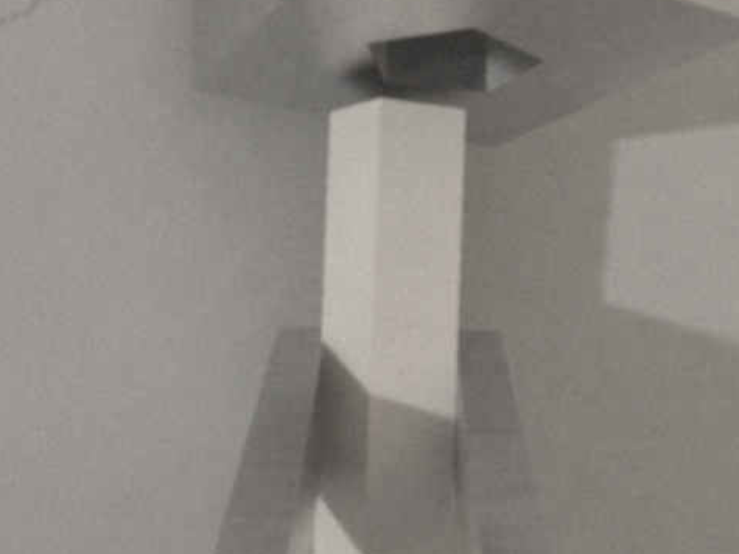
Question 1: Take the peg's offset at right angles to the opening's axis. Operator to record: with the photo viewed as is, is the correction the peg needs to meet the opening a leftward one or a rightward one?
Rightward

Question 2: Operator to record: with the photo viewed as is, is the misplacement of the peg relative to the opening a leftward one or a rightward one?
Leftward

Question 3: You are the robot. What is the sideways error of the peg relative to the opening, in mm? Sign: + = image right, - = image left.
-5.3 mm

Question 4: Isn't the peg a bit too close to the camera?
No

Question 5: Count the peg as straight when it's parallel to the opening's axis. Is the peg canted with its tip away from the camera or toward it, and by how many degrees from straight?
Tip toward the camera, 5°
